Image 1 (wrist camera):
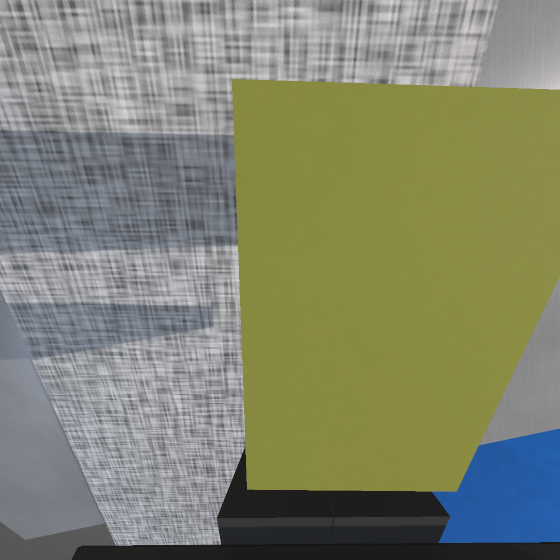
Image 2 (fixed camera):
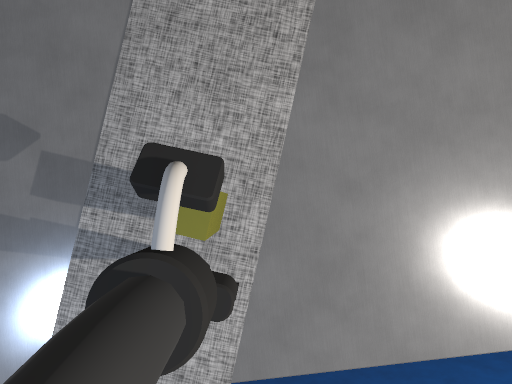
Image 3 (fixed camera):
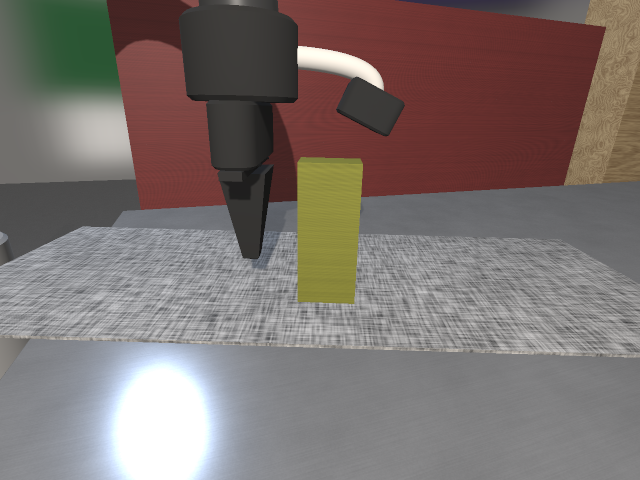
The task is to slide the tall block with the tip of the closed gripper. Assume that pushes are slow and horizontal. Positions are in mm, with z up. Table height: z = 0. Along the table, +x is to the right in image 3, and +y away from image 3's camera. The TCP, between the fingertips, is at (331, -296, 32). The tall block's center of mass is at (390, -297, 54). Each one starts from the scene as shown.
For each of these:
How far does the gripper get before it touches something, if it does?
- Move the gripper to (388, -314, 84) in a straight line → About 31 mm
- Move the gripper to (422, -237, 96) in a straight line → About 33 mm
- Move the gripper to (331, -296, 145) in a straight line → All the way
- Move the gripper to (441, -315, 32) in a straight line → About 22 mm
